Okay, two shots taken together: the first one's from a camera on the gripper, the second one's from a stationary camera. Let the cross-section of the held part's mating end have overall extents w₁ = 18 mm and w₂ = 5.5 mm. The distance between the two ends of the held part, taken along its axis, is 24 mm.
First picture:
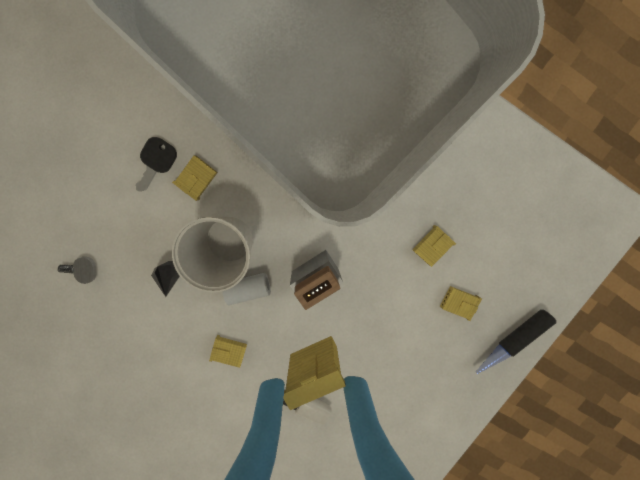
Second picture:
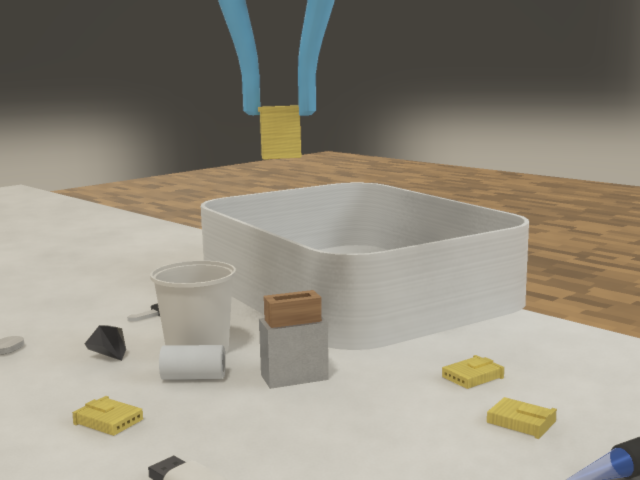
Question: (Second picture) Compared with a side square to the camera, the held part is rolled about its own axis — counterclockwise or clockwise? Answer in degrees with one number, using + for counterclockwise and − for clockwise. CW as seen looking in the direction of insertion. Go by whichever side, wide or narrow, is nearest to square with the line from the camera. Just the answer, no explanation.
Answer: 8
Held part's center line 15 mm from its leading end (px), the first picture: [313, 373]
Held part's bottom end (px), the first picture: [313, 350]
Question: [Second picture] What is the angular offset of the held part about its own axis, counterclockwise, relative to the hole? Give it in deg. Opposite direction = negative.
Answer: -7
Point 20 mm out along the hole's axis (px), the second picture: [291, 256]
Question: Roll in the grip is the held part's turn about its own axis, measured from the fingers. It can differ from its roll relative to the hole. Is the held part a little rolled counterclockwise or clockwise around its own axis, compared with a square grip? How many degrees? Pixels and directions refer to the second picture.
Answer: Counterclockwise, 25 degrees
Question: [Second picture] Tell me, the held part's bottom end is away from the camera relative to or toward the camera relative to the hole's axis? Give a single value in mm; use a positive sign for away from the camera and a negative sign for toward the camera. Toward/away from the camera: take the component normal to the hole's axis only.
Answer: 3.0
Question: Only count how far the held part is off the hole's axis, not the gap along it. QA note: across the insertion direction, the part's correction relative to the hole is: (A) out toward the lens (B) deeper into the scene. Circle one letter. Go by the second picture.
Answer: A
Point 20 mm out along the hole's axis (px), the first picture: [318, 304]
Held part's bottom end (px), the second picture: [281, 158]
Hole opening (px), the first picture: [317, 291]
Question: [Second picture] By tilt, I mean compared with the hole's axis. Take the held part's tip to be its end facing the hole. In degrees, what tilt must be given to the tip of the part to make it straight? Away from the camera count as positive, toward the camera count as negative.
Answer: +3°
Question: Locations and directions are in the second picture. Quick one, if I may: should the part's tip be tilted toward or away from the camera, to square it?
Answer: Away
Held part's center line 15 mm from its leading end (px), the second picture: [280, 125]
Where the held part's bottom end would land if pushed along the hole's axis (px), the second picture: [285, 294]
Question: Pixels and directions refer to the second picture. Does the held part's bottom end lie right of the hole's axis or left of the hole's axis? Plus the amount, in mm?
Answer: Left, 3.2 mm
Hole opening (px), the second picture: [292, 296]
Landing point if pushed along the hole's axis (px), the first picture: [310, 288]
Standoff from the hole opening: 66.9 mm
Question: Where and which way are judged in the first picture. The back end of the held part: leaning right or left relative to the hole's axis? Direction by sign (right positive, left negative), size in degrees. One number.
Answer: -1
